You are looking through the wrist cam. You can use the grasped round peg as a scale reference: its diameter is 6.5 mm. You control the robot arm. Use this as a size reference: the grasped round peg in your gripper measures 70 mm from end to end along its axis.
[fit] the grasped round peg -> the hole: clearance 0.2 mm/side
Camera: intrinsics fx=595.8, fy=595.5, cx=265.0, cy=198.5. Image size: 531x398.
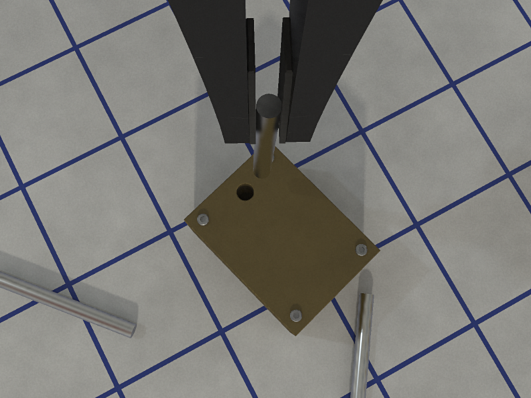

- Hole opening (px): (245, 191)
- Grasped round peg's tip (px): (261, 170)
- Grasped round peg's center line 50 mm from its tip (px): (266, 129)
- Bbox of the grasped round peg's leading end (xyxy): [253, 161, 270, 178]
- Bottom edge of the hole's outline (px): (245, 200)
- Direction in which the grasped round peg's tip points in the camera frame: [-0.03, 0.18, 0.98]
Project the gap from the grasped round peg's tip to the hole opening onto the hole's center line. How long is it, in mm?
Can't tell exactly from nearly end-on: roughly 9 to 33 mm. A look from the side would settle it.
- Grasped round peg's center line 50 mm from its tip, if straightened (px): (263, 129)
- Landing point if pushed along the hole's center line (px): (261, 180)
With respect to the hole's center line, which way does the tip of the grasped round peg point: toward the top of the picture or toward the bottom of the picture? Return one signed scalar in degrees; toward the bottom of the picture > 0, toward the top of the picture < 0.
-0.1
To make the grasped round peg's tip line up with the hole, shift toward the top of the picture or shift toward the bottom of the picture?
Down
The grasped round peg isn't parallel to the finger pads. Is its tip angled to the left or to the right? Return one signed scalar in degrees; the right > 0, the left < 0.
-0.8
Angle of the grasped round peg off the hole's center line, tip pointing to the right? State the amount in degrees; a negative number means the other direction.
-0.8
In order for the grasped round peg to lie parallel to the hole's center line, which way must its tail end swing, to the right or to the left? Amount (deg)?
Left, 0.8°
